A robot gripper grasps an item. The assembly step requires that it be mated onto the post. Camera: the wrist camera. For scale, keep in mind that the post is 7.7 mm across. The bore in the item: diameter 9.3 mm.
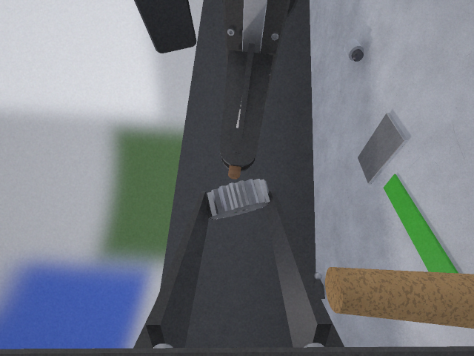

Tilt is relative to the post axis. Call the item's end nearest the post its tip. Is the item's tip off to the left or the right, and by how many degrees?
The left, 21°
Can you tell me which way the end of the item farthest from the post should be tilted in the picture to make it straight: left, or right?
Left
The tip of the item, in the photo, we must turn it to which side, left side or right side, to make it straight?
right
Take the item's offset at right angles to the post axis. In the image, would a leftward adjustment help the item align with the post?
Yes
